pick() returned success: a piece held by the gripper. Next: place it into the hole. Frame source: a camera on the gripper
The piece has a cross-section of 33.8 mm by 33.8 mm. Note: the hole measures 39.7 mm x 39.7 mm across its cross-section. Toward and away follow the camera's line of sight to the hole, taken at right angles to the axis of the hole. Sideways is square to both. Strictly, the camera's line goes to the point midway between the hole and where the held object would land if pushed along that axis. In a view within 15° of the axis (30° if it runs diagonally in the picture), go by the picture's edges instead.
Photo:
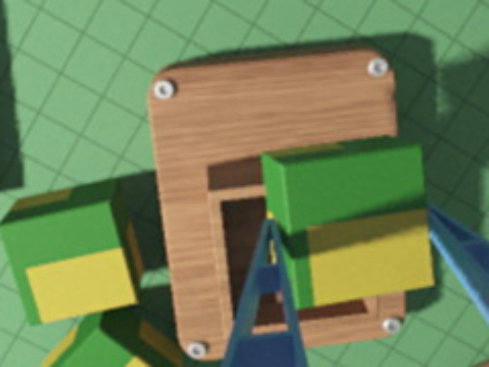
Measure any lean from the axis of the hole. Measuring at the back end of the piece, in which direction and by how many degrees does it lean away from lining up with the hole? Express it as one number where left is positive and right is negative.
-9°

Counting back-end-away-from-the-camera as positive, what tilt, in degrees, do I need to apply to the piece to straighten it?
6 degrees

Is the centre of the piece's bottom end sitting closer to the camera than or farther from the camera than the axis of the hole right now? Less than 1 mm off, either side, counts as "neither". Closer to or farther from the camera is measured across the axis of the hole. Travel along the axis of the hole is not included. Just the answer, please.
Closer

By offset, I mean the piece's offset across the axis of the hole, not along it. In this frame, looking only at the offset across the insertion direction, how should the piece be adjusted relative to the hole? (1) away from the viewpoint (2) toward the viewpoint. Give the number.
1

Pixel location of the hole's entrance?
[296, 258]

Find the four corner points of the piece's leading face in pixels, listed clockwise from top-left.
[263, 153], [383, 136], [394, 256], [276, 276]

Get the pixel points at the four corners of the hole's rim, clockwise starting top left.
[219, 200], [361, 184], [369, 313], [233, 330]

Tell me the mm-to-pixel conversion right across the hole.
3.5

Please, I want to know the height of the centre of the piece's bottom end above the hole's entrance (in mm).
11.8 mm

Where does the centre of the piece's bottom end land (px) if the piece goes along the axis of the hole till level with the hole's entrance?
[323, 191]

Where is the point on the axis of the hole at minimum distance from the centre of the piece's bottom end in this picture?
[302, 276]
